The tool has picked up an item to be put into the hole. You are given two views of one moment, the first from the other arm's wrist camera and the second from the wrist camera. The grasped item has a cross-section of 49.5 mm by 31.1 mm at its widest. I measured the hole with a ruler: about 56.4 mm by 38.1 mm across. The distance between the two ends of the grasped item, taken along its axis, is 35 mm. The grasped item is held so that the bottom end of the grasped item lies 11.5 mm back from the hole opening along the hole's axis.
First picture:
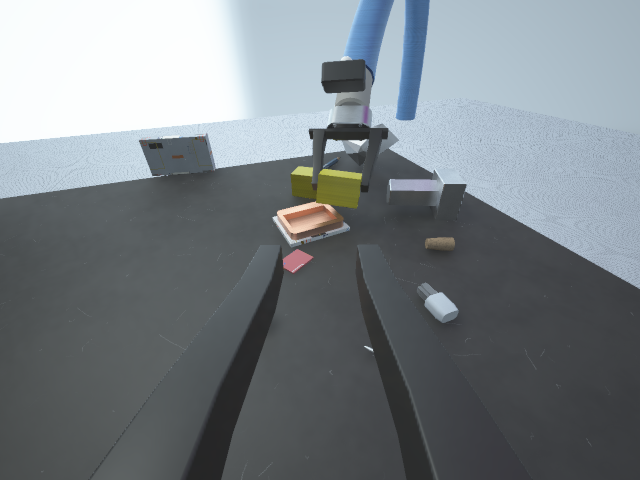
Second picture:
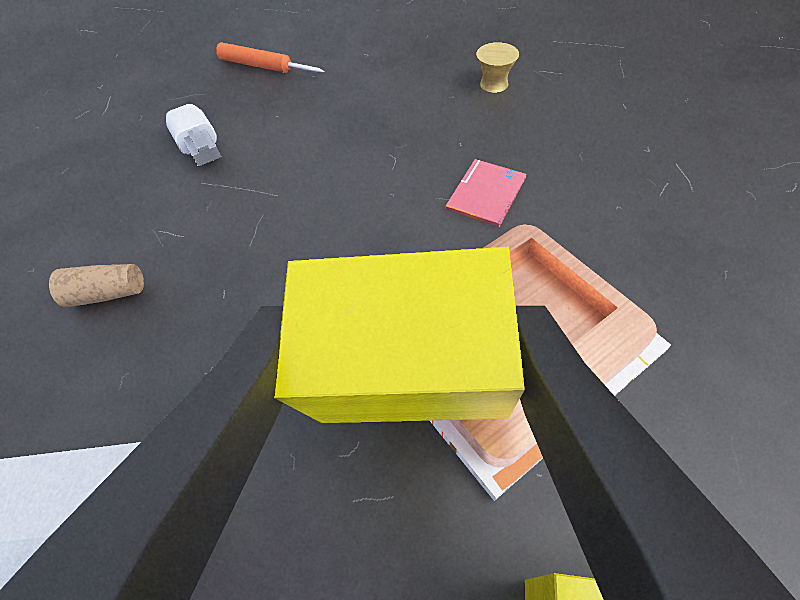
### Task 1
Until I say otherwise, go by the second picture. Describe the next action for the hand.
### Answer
Tilt the item's back end 2 degrees right and 11 degrees away from the camera, pivoting on its leading end. Roll it 37 degrees counterclockwise, as seen from its back end. Shift the item 27.1 mm right and 27.3 mm away from the camera. Then push it straight in.
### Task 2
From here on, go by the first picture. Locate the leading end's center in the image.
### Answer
[337, 202]
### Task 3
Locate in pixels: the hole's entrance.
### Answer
[309, 216]
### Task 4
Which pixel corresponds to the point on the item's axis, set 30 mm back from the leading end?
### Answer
[340, 178]
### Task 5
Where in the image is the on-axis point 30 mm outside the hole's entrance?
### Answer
[308, 194]
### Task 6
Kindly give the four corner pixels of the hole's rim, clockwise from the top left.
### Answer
[282, 215], [323, 205], [337, 218], [293, 230]
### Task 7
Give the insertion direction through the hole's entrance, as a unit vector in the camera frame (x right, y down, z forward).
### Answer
[0.02, 0.81, 0.58]
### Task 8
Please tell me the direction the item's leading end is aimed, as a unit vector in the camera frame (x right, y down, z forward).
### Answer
[-0.08, 0.89, 0.45]
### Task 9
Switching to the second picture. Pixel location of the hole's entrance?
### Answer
[511, 315]
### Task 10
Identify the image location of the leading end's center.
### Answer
[412, 363]
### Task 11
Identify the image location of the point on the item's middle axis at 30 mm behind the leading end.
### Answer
[398, 327]
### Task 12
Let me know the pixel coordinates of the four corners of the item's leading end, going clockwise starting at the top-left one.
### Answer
[329, 316], [498, 307], [508, 418], [322, 423]
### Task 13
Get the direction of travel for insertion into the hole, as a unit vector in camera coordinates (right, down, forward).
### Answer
[0.05, 0.55, 0.84]
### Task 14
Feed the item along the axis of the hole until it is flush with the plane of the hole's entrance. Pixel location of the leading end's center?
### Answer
[413, 380]
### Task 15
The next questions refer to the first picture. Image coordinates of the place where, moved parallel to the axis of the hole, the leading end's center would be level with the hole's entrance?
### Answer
[337, 210]
